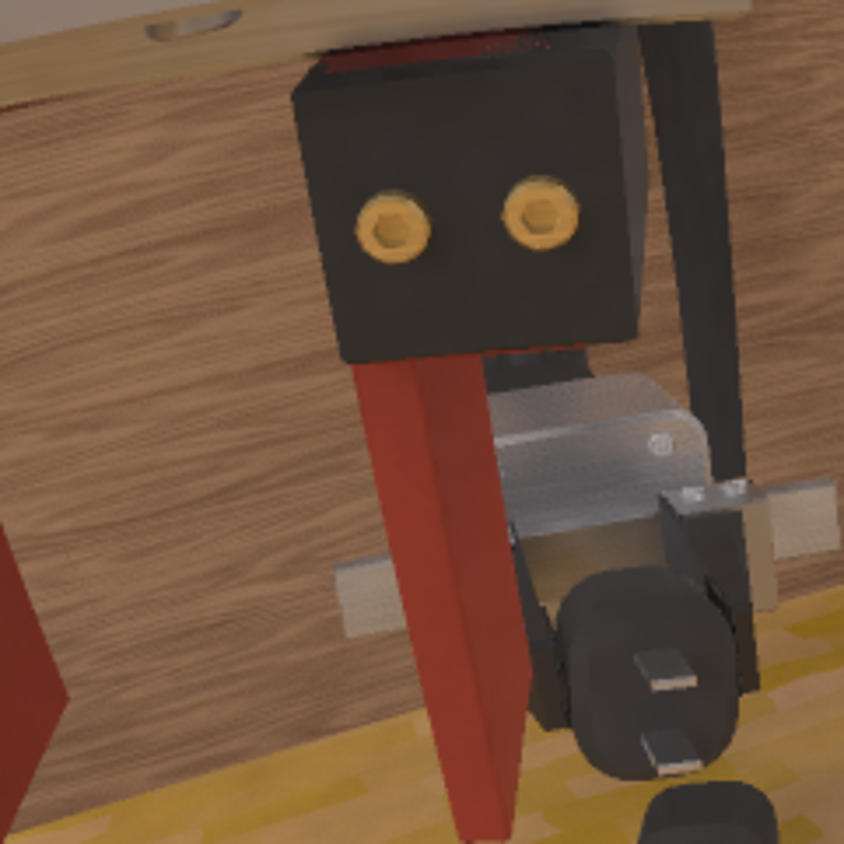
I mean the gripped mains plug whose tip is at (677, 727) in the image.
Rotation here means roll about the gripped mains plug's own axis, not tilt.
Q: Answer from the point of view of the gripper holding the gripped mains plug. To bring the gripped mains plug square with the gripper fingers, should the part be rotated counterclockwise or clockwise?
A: clockwise

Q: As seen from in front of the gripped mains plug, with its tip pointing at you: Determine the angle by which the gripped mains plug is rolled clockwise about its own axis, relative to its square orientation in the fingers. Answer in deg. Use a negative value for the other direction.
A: +4

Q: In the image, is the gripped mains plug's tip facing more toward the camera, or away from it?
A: toward
